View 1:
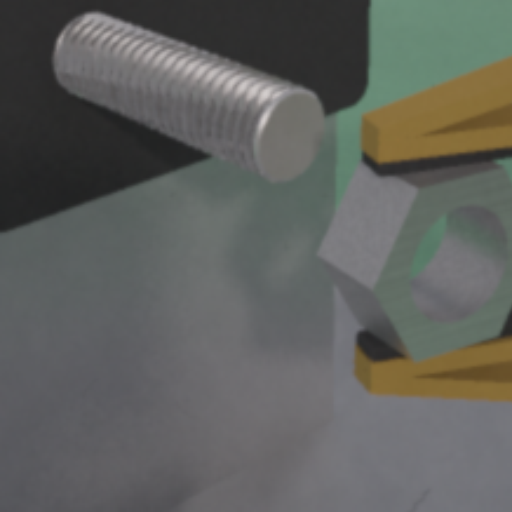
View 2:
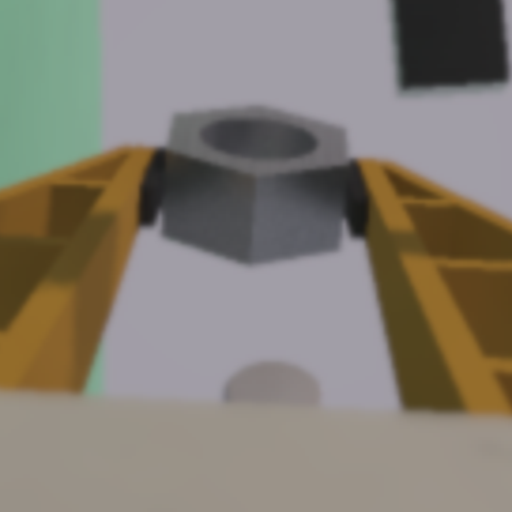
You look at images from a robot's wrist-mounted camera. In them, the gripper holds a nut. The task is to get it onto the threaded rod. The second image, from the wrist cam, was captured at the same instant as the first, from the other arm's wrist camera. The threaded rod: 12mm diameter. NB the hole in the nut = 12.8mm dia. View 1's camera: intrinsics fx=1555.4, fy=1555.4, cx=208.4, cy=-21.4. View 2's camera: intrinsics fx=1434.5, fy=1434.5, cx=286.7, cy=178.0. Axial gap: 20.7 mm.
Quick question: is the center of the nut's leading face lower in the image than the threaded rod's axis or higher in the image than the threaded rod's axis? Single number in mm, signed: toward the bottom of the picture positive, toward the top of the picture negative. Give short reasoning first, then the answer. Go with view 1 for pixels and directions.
Leading end at [400, 230], threaded rod at [292, 136]
Gap along the axis ≈ 20.7 mm
Pushed straight on, it lands at [268, 173]
Its miss has a component of 43.3 px toward the bottom of the picture
Scale that way ≈ 8.45 px/mm
Offset = 43.3 / 8.45 = 5.1 mm
Answer: +5.1

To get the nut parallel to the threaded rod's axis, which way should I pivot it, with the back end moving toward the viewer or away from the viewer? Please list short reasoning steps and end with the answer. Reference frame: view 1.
If it were straight, the nut would be seen about 54° from end-on
It's seen about 43° from end-on
Its back end leans 54 - 43 = 11° toward the viewer, so its leading end points away from the viewer
Answer: Away

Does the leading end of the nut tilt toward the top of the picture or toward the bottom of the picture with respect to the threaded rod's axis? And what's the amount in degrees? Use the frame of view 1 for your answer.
Up, 4°

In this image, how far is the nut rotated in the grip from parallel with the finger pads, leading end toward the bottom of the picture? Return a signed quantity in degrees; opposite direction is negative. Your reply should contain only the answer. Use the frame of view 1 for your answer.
+2

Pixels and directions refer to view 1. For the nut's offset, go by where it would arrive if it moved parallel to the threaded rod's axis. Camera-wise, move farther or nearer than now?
Farther

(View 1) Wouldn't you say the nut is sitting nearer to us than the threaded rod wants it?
Yes
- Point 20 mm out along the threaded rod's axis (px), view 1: [419, 187]
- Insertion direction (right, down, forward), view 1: [-0.66, -0.21, 0.72]
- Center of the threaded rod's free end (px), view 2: [274, 391]
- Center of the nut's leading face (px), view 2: [251, 224]
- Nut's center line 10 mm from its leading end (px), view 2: [258, 139]
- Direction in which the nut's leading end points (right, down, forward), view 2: [-0.09, 0.93, 0.37]
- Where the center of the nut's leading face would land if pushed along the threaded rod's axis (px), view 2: [244, 368]

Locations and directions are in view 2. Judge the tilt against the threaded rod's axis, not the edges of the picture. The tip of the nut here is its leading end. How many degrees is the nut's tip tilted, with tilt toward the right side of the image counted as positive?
-2°

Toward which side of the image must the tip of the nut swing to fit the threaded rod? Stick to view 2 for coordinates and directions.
Right

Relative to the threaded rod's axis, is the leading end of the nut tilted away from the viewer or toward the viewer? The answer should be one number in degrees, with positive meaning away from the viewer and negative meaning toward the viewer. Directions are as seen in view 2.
-11
